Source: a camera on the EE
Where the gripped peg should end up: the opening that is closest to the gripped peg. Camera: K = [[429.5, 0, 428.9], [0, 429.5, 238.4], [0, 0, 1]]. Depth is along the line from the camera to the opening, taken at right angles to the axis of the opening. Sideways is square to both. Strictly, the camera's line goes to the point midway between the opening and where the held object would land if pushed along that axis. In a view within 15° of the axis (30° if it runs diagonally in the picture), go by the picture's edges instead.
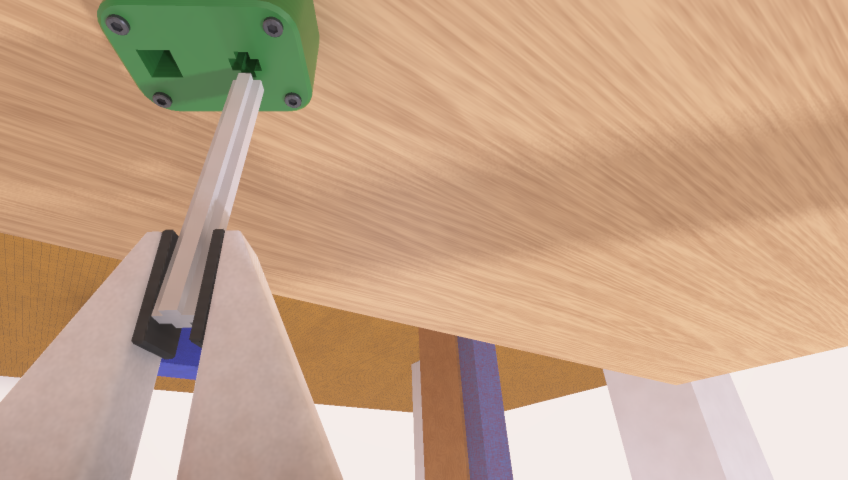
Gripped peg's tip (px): (248, 85)
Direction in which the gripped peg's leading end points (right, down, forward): [-0.06, -0.81, 0.58]
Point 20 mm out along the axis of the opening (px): (230, 118)
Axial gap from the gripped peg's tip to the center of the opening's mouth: 3 mm
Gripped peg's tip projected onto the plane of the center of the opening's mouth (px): (251, 76)
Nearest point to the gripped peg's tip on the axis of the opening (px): (243, 73)
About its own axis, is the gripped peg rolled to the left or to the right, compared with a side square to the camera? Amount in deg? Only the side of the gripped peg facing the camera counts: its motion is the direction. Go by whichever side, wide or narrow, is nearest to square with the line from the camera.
Left, 29°
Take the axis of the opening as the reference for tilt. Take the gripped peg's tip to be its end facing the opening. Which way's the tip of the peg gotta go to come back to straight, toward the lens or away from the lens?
Toward
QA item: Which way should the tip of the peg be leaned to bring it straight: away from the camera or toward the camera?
The tip should be leaned 3° toward the camera.
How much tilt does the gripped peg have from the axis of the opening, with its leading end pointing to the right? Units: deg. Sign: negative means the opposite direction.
2
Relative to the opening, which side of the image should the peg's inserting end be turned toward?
Left
